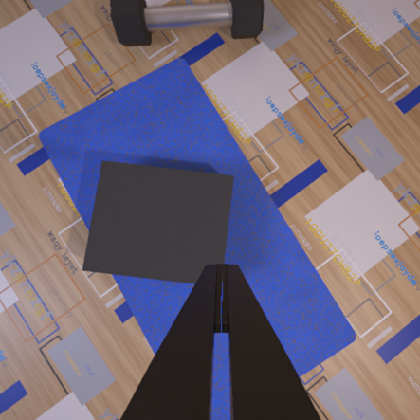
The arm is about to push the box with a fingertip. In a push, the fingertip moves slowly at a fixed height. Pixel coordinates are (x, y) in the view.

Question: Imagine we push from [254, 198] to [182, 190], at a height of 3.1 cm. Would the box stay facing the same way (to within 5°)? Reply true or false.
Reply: false
